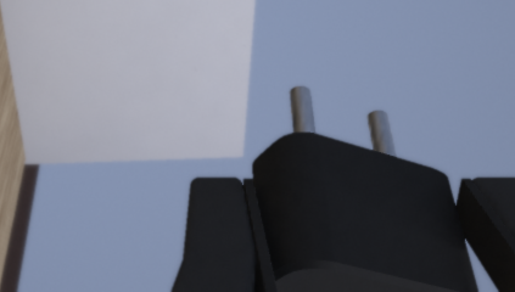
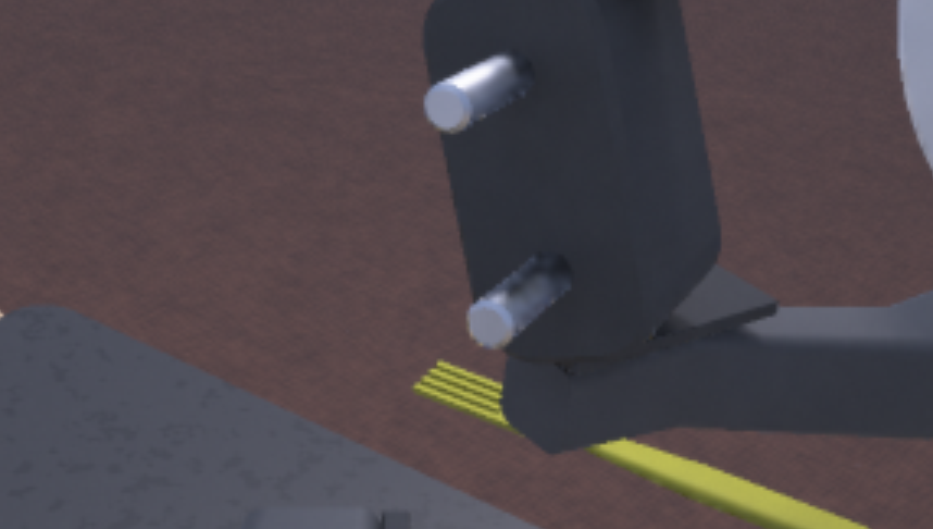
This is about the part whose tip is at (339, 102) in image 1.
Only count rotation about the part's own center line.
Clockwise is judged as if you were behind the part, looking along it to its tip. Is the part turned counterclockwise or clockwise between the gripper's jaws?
Clockwise
